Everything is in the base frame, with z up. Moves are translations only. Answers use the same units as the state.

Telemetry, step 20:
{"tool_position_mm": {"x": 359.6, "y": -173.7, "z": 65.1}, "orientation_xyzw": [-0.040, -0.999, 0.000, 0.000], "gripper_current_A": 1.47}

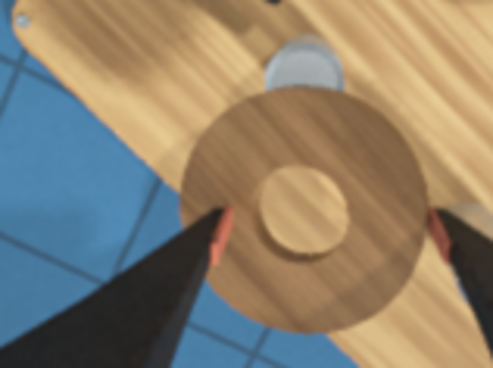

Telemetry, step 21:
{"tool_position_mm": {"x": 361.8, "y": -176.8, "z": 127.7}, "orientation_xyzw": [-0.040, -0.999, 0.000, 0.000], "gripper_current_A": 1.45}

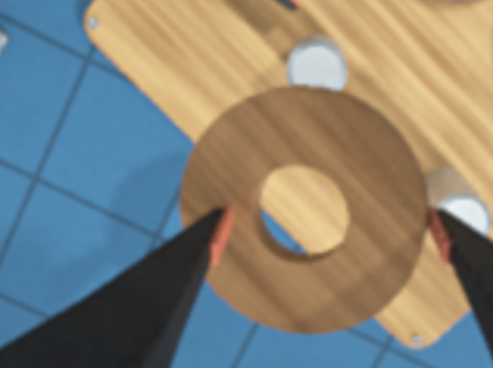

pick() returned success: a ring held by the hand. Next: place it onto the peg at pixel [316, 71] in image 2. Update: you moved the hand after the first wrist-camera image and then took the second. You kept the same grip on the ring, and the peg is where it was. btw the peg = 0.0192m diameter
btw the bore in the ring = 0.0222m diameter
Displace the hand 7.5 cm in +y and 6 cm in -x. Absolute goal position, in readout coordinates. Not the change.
{"x": 301.8, "y": -101.8, "z": 127.7}
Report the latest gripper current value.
1.45 A
